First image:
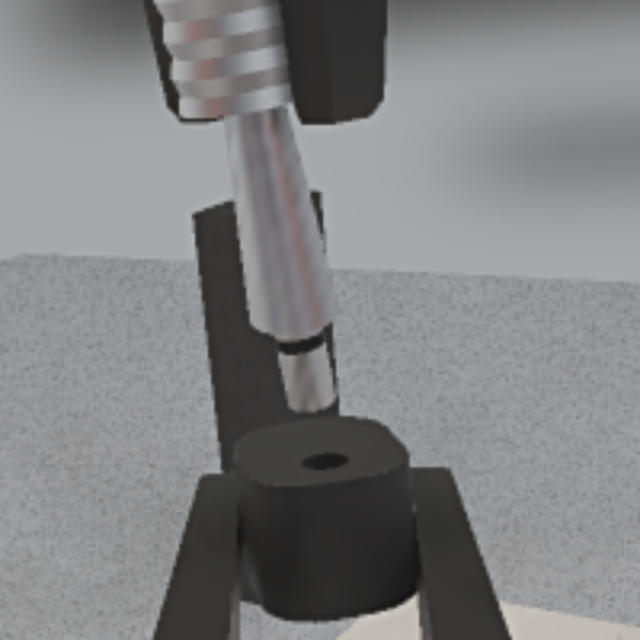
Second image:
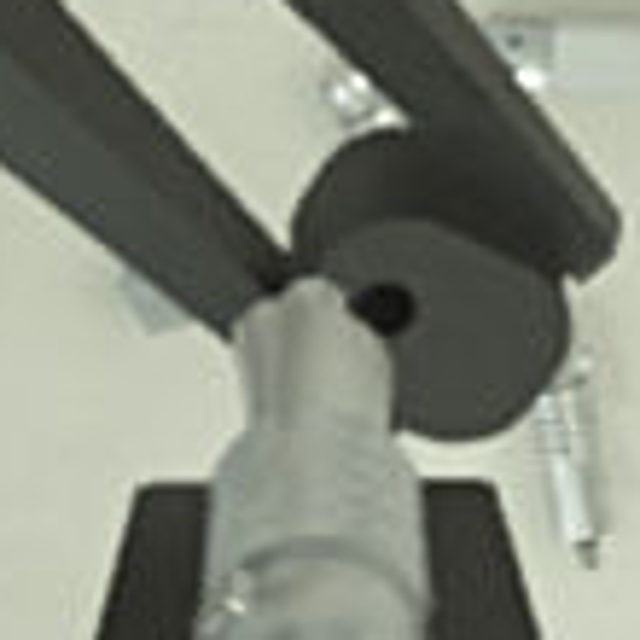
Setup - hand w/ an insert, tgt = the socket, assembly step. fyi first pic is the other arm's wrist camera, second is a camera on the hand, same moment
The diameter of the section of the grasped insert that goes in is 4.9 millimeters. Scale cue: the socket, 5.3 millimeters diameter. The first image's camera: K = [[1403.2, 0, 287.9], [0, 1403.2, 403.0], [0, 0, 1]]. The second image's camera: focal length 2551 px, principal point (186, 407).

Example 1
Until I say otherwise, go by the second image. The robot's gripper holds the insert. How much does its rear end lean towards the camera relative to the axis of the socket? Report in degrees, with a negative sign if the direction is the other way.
7
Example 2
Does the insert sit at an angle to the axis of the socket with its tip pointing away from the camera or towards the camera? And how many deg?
away, 7°
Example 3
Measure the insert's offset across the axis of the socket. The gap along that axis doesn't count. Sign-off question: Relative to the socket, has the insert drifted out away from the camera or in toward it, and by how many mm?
In toward the camera, 6.5 mm
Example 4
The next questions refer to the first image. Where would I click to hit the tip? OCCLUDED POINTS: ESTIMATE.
(312, 402)
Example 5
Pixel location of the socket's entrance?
(325, 461)
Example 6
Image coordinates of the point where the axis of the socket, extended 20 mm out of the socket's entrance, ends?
(308, 284)
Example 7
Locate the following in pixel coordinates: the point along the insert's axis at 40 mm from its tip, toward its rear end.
(233, 6)
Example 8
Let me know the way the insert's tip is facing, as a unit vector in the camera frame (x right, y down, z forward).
[0.19, 0.91, 0.37]
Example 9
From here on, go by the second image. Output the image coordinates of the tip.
(312, 306)
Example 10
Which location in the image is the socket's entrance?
(384, 309)
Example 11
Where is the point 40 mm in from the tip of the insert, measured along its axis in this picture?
(315, 570)
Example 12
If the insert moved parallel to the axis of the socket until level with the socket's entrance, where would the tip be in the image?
(311, 242)
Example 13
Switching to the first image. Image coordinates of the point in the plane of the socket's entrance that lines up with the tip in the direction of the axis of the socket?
(320, 489)
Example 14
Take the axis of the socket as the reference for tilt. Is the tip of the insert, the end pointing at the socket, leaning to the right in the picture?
Yes
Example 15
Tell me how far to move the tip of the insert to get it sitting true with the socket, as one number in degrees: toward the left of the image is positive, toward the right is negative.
5°
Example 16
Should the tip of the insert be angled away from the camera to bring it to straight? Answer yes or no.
no
